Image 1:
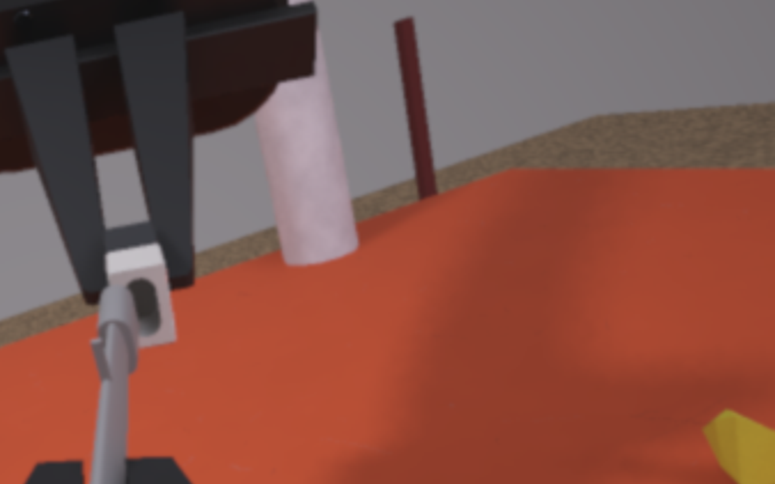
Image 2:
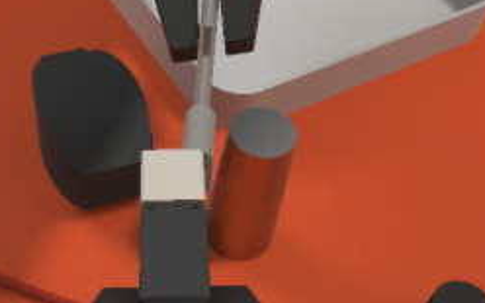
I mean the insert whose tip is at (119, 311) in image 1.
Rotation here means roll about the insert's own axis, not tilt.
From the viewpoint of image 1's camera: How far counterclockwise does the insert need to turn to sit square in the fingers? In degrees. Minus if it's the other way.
-11
